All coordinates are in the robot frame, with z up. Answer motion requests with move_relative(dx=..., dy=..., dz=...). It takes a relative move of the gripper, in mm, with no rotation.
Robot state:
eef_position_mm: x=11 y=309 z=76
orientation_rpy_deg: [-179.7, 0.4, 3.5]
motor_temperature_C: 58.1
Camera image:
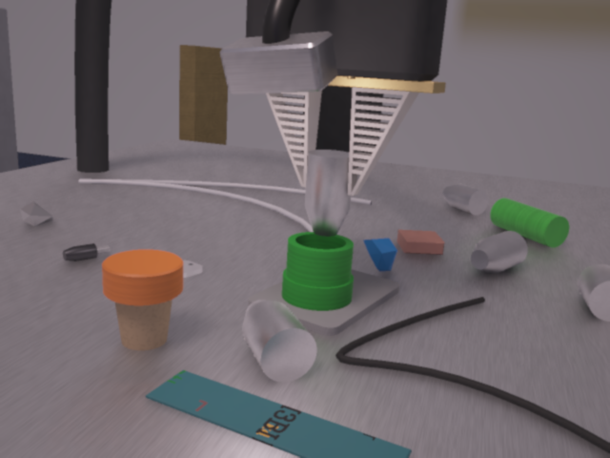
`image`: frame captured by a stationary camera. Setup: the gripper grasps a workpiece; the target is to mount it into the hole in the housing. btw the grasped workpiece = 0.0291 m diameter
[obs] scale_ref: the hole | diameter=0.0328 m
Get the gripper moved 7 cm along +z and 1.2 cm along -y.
move_relative(dx=0, dy=-12, dz=70)
